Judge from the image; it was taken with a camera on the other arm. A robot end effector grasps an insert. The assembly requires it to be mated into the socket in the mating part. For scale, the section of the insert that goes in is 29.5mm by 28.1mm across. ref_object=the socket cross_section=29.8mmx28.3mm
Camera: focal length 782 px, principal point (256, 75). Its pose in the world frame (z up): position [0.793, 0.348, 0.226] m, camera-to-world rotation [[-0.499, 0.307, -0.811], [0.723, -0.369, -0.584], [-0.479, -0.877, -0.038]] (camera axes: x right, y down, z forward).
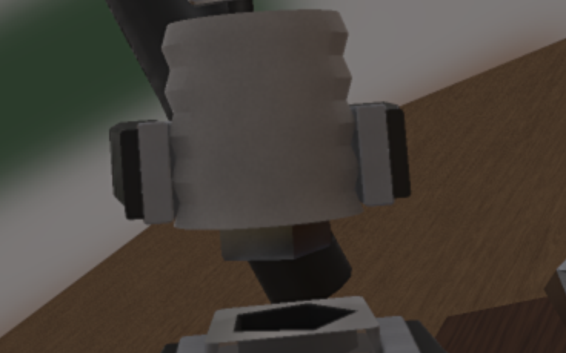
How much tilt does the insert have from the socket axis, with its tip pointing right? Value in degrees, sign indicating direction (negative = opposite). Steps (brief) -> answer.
Tip at (271, 251)
50 mm back along its center line: (256, 56)
If it were straight, that would be at (252, 58)
The difference has a component of 4.0 px right
At about 3.84 px/mm, that's 4.0 / 3.84 = 1.0 mm
Its rear end leans asin(1.0 / 50) = 1° that way, so its tip points left
Final answer: -1

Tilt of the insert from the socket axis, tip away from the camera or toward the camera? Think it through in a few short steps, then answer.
If it were straight, the insert would be seen about 83° from end-on
It's seen about 80° from end-on
Its rear end leans 83 - 80 = 3° toward the camera, so its tip points away from the camera
Final answer: Away

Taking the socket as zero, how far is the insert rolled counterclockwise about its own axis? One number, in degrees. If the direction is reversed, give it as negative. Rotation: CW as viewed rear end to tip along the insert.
2

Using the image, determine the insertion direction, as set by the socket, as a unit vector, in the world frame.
[0.33, -0.24, -0.91]

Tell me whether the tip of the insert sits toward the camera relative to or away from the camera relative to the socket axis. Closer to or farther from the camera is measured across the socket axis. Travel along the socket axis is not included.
Away

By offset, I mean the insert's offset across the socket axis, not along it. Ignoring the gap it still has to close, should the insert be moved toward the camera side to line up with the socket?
Yes

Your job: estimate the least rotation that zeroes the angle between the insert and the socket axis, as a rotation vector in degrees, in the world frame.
[2, -1, 1]

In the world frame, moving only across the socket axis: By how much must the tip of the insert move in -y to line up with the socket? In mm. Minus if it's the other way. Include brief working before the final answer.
Move right ≈ 2.9 mm, along [-0.52, 0.76, -0.39]
Move away from the camera ≈ -8.7 mm, along [-0.78, -0.61, -0.13]
y: 2.9 × 0.76 + -8.7 × -0.61 = 7.5 mm
Final answer: -7.5

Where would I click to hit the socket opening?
(290, 317)

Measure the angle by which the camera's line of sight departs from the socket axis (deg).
78 degrees

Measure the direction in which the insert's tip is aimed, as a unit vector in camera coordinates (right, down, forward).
[0.08, 1.00, -0.05]

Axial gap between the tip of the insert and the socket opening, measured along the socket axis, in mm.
15.1 mm

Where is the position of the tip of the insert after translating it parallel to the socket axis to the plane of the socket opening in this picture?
(277, 311)
